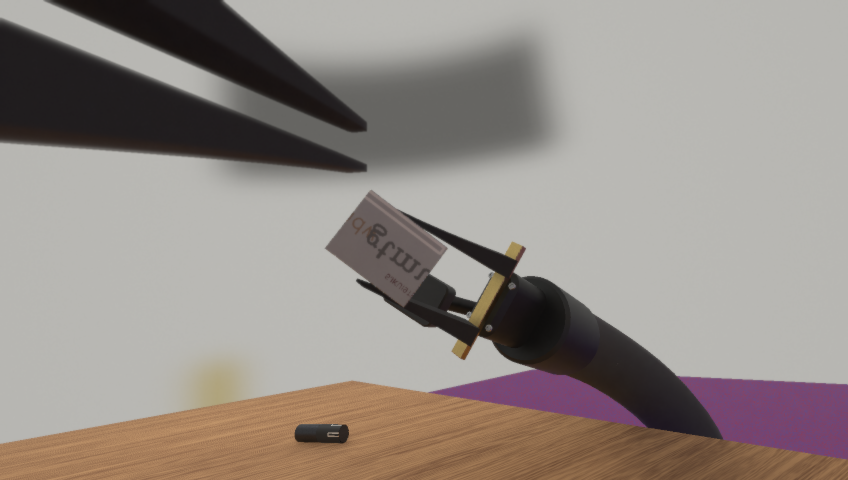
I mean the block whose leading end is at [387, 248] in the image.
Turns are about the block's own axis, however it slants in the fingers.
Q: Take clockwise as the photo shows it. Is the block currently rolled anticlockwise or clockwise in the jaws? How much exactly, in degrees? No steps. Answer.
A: Clockwise, 8°
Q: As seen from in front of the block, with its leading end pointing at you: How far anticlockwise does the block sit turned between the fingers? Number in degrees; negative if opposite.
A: -8
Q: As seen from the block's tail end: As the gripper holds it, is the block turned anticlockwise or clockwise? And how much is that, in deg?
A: Anticlockwise, 8°
